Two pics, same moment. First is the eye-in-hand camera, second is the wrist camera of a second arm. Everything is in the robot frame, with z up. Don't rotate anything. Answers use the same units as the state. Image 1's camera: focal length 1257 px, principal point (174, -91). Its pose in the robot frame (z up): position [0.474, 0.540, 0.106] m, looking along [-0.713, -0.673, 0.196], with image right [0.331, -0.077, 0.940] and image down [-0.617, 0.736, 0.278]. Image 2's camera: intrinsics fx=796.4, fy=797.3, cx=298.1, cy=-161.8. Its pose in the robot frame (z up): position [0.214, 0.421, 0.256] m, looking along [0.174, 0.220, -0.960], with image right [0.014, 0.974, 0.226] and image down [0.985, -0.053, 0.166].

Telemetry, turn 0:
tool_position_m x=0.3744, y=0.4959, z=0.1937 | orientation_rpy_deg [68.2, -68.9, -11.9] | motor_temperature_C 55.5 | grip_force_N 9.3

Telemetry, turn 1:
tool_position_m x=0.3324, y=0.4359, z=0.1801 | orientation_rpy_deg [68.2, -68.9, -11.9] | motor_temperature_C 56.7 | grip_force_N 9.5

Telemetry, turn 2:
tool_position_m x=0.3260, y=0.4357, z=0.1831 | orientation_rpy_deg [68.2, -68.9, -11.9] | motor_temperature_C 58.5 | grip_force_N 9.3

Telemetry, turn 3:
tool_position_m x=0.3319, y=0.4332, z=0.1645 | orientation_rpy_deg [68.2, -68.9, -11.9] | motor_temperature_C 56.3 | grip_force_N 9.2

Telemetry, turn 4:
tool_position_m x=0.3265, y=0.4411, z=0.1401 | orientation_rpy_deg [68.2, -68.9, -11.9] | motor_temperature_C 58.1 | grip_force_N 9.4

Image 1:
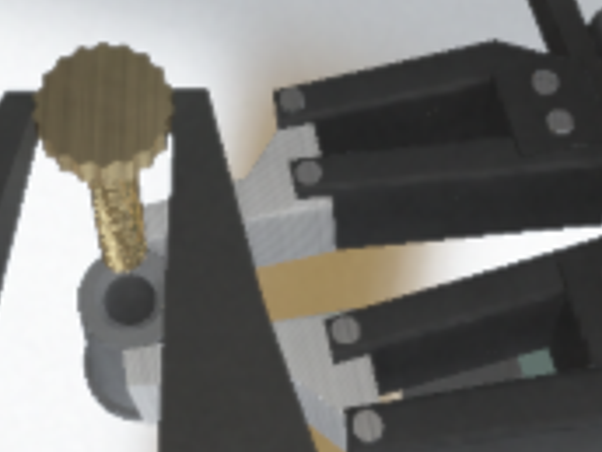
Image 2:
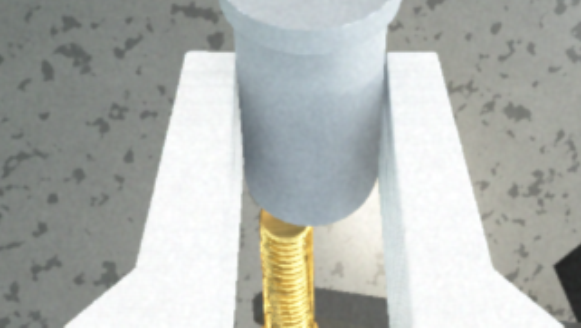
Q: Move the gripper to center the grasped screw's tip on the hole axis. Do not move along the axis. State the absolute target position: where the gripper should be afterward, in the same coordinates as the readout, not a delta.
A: x=0.3265, y=0.4446, z=0.1410
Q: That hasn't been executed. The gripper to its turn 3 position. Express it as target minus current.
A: x=0.0054, y=-0.0079, z=0.0244
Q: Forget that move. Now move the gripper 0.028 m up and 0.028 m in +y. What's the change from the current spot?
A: x=0.0000, y=0.0280, z=0.0280
